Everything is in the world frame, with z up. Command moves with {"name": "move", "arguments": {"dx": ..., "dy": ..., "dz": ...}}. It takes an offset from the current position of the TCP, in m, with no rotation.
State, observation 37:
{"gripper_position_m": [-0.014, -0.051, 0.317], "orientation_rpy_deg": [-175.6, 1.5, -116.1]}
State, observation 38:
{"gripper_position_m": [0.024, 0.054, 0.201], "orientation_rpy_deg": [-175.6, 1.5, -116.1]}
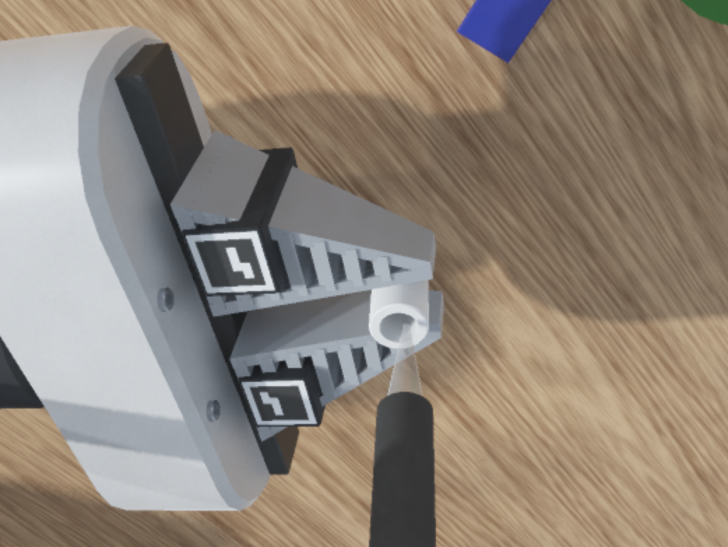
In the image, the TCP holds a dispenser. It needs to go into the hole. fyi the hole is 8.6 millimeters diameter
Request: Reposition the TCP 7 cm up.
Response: {"name": "move", "arguments": {"dx": 0.000, "dy": 0.000, "dz": 0.070}}

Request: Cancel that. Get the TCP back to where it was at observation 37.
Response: {"name": "move", "arguments": {"dx": -0.038, "dy": -0.105, "dz": 0.116}}
